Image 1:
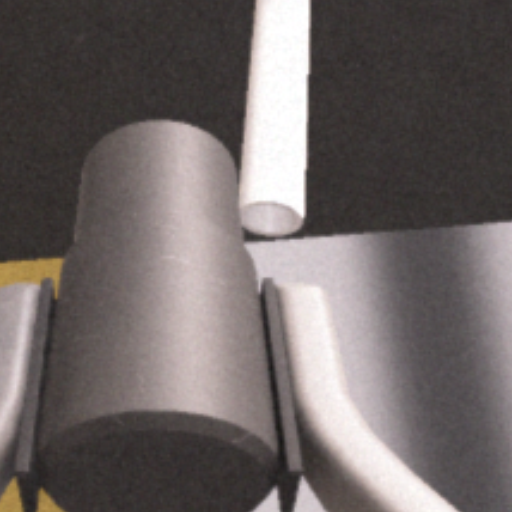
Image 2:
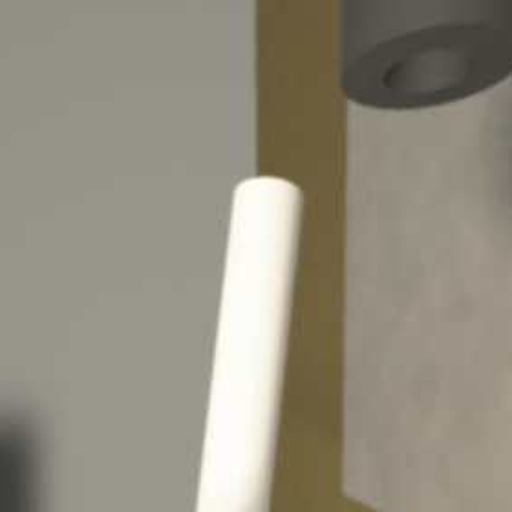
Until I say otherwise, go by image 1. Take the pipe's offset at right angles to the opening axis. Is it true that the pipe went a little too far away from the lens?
Yes

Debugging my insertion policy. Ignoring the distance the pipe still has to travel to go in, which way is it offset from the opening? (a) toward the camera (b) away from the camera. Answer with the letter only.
b

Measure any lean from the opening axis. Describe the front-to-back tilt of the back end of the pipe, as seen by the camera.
Leaning toward the camera

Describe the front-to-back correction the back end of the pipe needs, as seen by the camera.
Leaning away from the camera

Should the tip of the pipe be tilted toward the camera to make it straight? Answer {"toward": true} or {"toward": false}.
{"toward": true}

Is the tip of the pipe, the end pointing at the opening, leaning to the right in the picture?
No

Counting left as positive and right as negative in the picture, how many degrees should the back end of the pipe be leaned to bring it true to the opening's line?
9°

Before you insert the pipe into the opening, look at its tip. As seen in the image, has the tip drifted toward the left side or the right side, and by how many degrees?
The left side, 9 degrees

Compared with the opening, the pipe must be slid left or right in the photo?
Left
